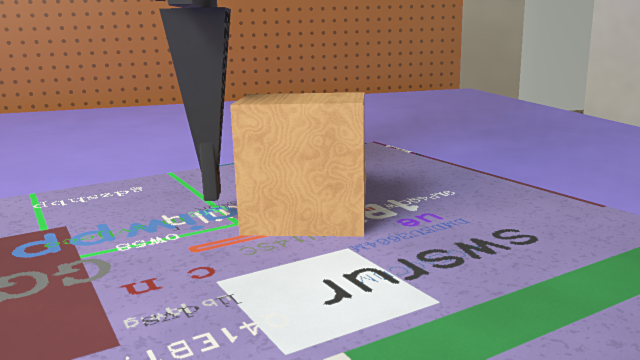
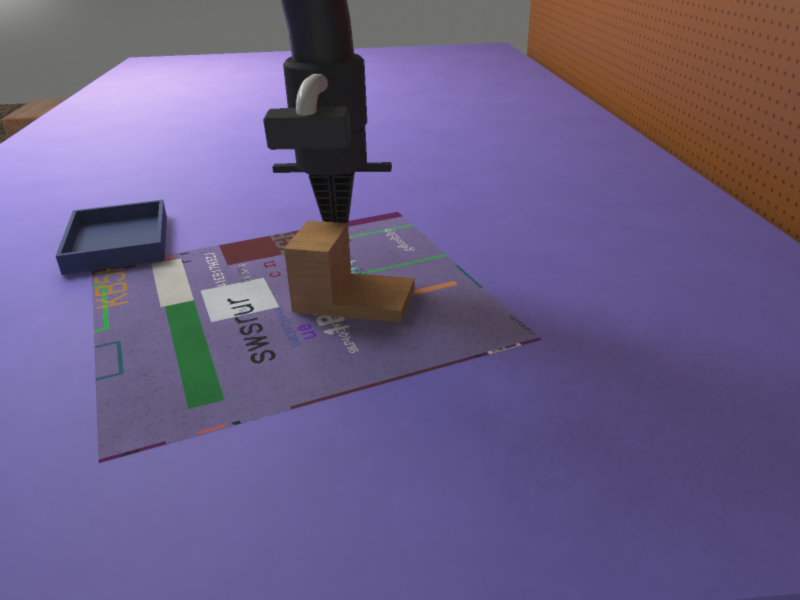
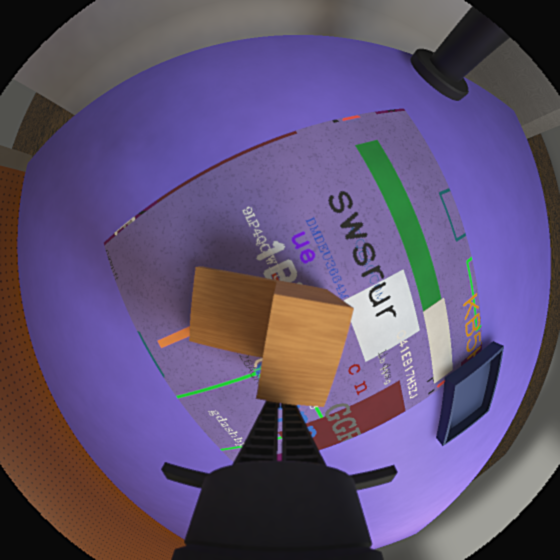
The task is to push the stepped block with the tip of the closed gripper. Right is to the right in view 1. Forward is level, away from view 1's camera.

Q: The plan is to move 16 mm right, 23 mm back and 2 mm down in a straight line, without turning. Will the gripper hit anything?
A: Yes.
